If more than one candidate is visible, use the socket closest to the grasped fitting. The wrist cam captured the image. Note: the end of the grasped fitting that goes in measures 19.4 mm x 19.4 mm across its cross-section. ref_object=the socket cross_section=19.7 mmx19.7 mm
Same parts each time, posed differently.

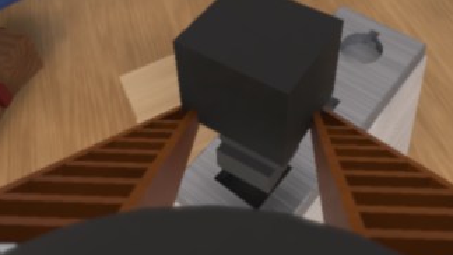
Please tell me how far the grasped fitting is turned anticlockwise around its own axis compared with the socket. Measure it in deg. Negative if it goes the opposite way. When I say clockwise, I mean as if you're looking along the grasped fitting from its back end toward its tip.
7

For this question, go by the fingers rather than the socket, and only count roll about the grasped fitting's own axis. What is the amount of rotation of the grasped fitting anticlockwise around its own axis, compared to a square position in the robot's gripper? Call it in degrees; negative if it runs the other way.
-29

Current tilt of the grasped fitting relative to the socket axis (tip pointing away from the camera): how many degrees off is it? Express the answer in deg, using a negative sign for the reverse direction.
-2

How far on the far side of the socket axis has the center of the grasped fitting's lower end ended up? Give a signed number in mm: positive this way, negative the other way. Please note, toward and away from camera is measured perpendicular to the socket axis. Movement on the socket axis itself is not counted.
-2.1

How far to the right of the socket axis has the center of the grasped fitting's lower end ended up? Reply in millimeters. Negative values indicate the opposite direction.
2.5

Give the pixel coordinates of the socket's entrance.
(253, 173)

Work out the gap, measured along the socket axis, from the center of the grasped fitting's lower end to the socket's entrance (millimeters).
11.9 mm

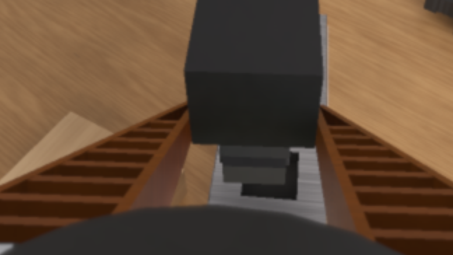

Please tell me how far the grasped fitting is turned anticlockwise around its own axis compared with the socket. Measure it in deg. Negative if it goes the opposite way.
3

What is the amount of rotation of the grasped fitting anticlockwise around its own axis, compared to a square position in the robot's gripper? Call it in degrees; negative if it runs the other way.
0

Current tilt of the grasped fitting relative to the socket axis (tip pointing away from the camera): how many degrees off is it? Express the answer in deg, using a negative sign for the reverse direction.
0

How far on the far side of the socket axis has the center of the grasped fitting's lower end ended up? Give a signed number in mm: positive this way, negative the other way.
-6.0

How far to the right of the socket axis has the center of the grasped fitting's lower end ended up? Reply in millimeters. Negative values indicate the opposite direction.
-5.5

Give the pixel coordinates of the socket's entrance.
(270, 173)

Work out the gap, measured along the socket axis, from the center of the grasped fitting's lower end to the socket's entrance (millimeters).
17.6 mm

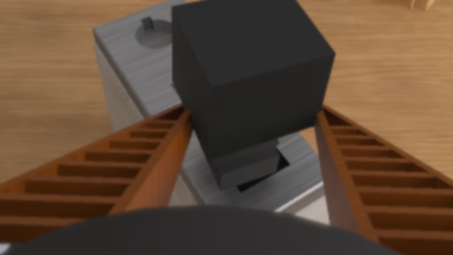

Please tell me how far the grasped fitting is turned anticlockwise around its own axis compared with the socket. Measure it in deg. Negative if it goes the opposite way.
-9

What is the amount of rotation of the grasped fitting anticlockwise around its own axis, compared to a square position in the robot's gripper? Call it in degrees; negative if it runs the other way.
26

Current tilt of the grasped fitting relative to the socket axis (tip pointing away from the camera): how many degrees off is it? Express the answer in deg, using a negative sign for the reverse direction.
0

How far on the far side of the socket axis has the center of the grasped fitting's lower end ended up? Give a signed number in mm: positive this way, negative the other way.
-2.8

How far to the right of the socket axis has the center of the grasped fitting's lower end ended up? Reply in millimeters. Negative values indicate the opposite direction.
-4.4

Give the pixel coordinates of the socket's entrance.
(250, 157)

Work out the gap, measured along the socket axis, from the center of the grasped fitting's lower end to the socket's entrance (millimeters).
3.1 mm

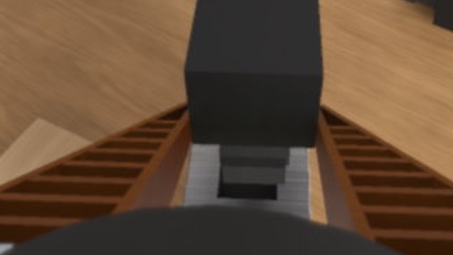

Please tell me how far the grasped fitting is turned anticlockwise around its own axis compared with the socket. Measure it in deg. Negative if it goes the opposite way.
0

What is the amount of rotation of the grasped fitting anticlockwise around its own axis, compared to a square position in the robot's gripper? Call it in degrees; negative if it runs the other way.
0

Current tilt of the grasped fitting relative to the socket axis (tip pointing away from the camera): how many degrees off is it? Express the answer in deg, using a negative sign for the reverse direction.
0

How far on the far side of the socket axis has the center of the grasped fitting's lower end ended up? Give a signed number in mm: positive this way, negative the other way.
0.3

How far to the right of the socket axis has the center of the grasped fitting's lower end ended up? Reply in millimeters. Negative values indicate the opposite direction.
2.2

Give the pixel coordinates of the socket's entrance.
(248, 172)

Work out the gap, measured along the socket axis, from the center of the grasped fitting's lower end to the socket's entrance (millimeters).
7.8 mm
